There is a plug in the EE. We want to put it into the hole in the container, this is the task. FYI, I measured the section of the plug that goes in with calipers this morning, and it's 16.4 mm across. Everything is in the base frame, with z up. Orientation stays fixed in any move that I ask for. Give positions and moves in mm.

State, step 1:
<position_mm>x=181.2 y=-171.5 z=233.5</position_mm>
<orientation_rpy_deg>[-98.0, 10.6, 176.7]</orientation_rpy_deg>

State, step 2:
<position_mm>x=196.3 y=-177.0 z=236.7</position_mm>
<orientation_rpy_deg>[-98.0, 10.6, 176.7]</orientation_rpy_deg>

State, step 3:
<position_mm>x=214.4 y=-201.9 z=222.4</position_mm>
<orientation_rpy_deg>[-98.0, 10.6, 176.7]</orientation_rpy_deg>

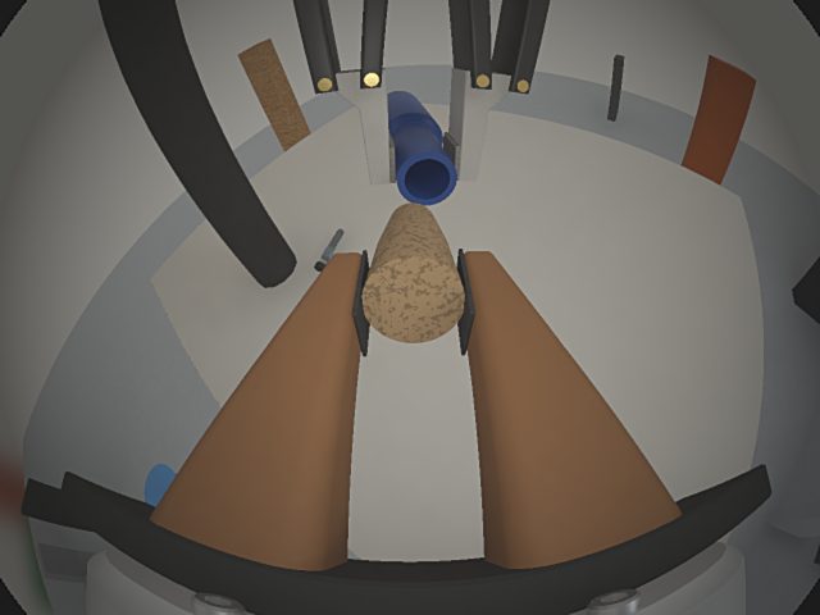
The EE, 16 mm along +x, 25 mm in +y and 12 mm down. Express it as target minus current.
x=16.0 y=25.0 z=-12.0
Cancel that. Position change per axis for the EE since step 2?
x=18.1 y=-24.9 z=-14.3
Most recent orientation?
[-98.0, 10.6, 176.7]
